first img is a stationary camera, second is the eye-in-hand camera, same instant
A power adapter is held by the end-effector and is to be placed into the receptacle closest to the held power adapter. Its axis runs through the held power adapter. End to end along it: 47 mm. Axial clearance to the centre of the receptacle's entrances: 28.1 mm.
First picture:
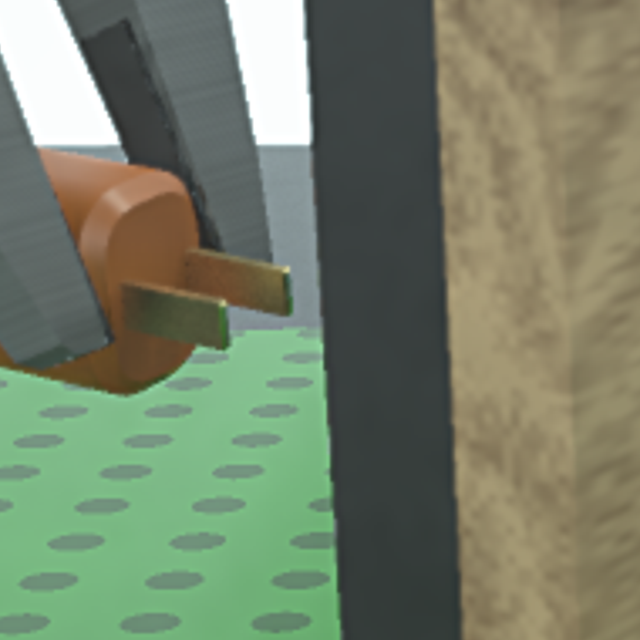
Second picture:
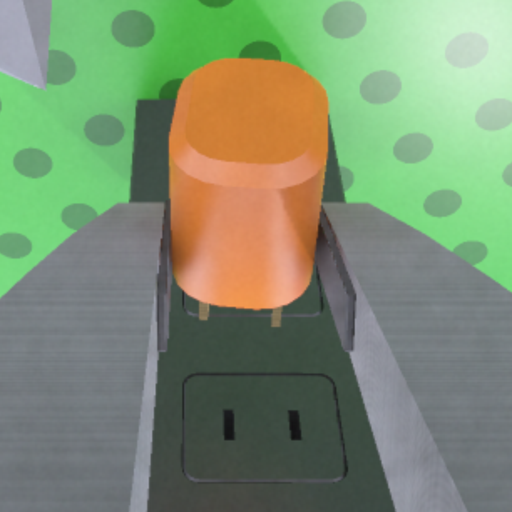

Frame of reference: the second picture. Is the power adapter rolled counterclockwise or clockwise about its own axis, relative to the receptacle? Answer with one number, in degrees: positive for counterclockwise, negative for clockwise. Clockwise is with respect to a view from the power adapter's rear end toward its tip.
-7

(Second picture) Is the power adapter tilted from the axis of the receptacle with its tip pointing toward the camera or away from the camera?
away

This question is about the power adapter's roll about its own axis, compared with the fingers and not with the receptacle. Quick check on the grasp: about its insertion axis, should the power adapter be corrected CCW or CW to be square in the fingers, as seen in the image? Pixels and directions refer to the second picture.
CCW

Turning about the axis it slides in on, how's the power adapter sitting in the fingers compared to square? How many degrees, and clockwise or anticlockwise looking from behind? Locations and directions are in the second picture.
7 degrees clockwise

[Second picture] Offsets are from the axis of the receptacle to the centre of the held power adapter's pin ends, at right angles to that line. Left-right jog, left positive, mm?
-5.5 mm

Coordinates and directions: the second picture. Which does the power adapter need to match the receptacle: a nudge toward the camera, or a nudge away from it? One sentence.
It needs a nudge toward the camera.
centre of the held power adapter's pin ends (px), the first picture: (258, 309)
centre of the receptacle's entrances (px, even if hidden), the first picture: (464, 293)
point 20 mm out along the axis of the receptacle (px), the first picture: (333, 275)
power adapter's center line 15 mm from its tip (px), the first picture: (165, 288)
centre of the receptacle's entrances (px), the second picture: (261, 424)
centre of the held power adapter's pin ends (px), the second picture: (240, 310)
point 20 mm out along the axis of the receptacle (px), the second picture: (268, 358)
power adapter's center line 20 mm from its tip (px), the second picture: (244, 234)
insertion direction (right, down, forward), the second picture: [-0.01, 0.78, 0.62]
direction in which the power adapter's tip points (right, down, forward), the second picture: [0.00, 0.74, 0.67]
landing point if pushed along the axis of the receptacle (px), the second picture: (234, 406)
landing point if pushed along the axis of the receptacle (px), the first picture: (441, 335)
